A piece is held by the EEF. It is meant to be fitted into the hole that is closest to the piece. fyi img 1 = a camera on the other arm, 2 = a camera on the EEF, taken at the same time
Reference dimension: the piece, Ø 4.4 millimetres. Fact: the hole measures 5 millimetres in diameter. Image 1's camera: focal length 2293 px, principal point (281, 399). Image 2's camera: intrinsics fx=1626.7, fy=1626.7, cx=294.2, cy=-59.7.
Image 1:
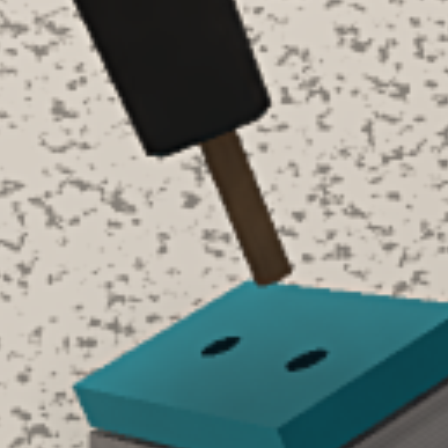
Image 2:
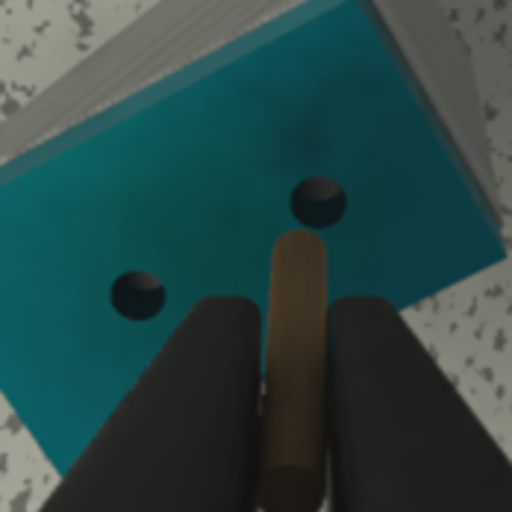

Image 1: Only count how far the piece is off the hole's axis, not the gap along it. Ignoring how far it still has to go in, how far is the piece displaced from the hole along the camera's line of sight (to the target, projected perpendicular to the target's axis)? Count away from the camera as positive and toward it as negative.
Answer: +2 mm

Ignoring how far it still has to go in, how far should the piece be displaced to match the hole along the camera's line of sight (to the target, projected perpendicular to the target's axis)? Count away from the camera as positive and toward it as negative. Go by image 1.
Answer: -2 mm

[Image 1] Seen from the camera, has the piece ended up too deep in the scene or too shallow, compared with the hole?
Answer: Too deep
